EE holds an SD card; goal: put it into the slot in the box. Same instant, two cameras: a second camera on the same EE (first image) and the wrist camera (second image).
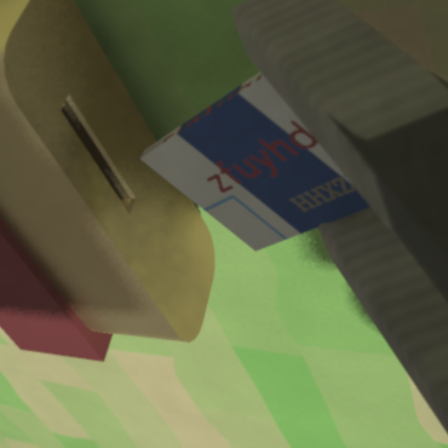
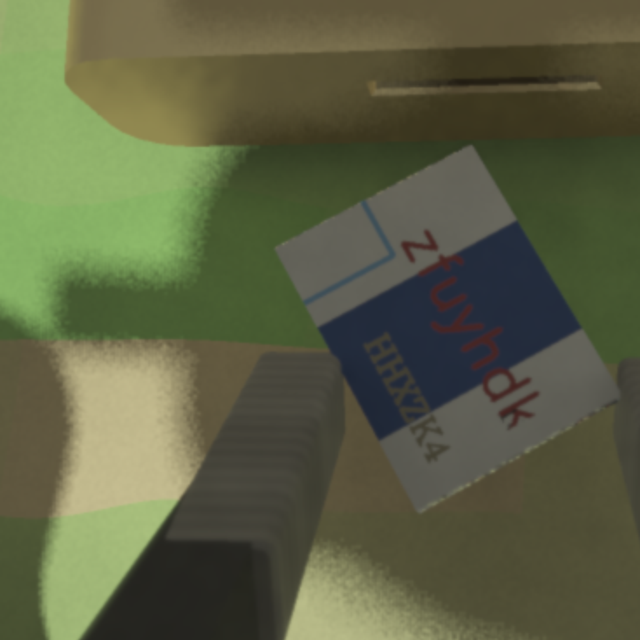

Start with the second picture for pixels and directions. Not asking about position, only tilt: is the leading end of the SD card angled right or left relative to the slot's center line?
left

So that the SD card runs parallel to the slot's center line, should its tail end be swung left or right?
left

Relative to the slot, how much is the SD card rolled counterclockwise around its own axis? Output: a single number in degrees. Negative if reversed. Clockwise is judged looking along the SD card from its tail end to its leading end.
-5

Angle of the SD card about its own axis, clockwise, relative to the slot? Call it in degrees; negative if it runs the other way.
5

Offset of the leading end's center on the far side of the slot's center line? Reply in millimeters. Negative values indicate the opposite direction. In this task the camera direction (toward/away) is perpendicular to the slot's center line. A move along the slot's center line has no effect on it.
1.8

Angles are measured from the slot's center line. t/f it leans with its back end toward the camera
true

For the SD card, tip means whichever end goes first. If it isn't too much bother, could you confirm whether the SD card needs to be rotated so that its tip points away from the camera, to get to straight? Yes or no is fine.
No

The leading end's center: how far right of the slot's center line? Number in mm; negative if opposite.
-11.7
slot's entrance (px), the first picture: (100, 156)
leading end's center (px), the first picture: (199, 200)
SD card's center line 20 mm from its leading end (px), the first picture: (289, 154)
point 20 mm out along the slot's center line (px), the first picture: (216, 148)
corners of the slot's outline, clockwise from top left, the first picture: (69, 99), (133, 198), (129, 210), (63, 110)
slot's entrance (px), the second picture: (484, 85)
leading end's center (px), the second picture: (374, 198)
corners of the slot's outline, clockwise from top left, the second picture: (371, 83), (597, 77), (596, 87), (375, 93)
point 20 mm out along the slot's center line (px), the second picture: (482, 264)
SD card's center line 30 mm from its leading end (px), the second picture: (511, 438)
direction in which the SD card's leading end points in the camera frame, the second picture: [-0.49, -0.85, 0.20]
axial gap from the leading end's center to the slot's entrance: 12.5 mm
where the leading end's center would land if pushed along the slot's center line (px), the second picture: (377, 89)
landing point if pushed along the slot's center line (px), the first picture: (130, 202)

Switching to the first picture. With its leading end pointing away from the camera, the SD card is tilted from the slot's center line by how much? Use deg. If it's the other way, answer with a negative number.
24

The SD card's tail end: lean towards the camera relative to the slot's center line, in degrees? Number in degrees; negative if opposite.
24

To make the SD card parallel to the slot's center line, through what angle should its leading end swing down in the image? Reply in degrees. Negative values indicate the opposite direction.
-19
